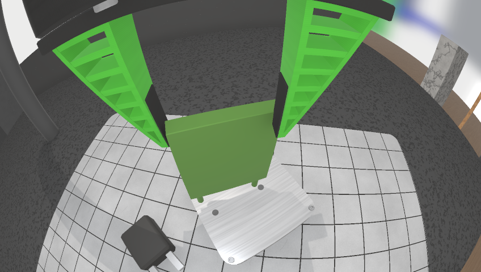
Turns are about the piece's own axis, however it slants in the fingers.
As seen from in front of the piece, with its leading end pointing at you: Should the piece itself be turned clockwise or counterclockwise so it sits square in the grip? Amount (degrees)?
15 deg counterclockwise
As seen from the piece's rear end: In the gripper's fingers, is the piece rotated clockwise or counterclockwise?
counterclockwise
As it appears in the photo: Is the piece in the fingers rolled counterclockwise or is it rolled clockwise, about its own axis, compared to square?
counterclockwise
